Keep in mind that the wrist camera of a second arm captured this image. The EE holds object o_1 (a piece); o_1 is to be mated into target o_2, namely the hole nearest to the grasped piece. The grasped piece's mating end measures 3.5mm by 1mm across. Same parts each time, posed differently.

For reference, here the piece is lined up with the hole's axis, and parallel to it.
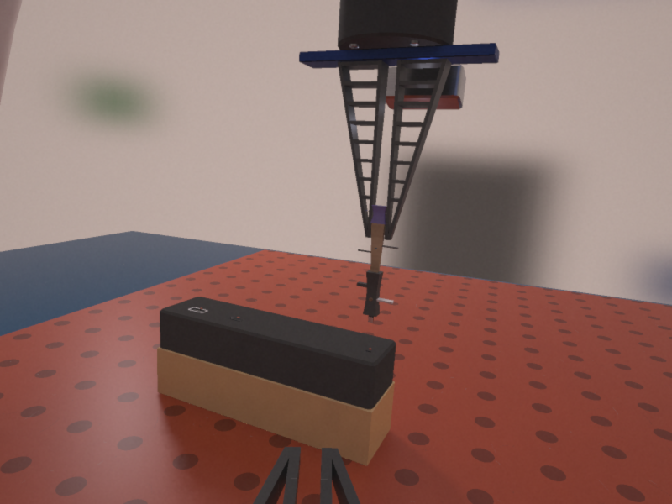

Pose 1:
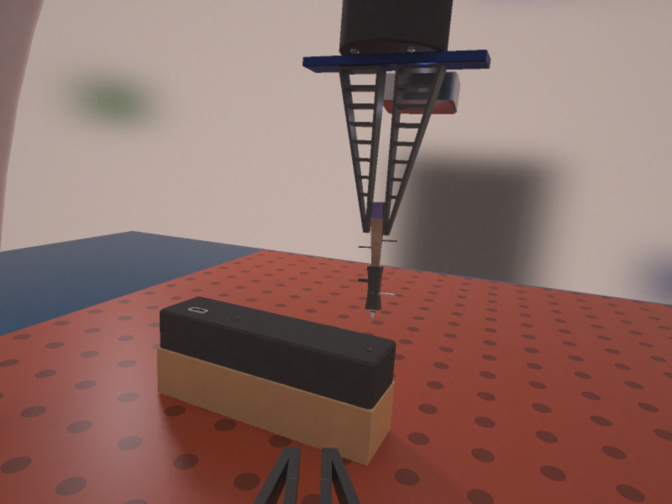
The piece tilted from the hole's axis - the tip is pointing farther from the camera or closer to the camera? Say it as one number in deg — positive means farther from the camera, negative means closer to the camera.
-10

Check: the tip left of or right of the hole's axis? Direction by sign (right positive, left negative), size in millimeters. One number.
+1.1

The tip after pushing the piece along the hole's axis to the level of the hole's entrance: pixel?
(370, 349)

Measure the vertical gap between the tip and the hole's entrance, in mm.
21.6

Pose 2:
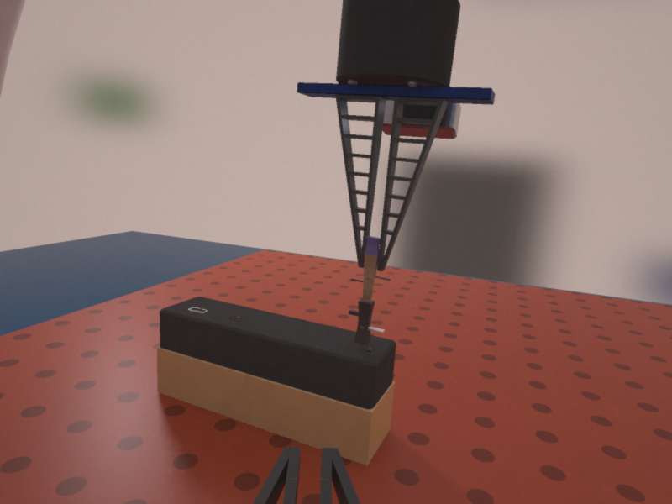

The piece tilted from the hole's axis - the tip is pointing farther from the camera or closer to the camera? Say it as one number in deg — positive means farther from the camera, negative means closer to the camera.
+1

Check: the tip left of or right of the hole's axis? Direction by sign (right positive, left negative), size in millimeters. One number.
-4.6

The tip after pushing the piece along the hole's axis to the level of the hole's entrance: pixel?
(361, 350)

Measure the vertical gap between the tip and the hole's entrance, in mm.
0.2

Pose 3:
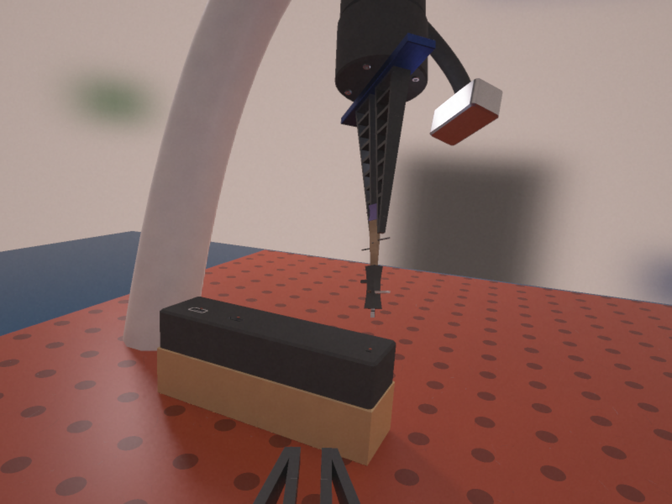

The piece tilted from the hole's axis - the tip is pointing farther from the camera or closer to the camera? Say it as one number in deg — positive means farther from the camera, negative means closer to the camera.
-22

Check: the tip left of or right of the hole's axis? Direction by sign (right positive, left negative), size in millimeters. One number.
+1.0

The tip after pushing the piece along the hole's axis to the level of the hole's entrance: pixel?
(369, 351)

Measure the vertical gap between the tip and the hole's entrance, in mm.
23.0

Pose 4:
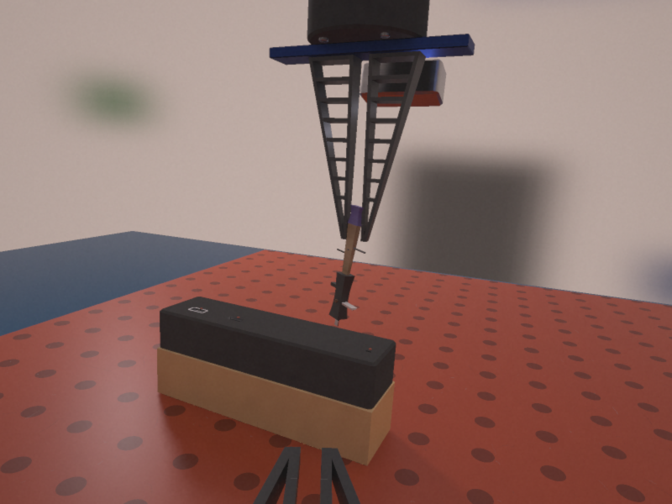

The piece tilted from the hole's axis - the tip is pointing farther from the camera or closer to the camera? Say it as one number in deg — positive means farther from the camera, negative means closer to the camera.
0

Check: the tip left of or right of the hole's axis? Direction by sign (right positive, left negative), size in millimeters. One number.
-21.2

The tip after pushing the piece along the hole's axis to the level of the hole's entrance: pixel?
(334, 355)

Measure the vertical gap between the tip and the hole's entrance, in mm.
20.0
